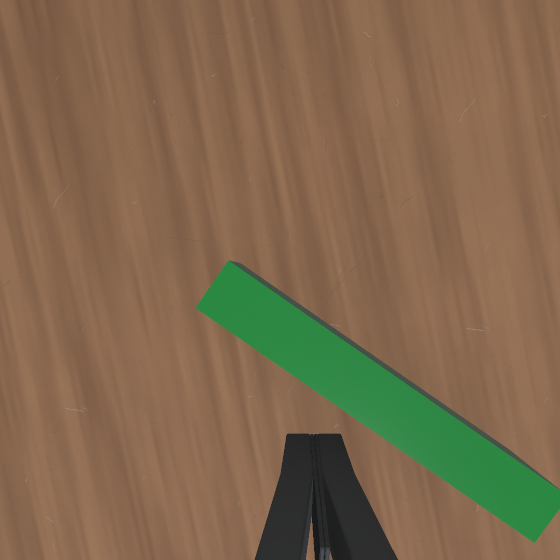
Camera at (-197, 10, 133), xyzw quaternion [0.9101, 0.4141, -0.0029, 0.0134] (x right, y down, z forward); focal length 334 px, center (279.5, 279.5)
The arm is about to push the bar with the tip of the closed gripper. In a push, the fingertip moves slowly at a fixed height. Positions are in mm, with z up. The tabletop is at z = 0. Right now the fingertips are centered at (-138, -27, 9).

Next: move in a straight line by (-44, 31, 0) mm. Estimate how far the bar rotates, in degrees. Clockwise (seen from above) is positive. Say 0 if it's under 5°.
21

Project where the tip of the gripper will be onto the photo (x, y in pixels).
(297, 313)

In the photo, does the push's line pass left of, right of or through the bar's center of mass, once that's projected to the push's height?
Left of it

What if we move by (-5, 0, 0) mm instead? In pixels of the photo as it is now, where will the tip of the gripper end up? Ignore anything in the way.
(304, 445)
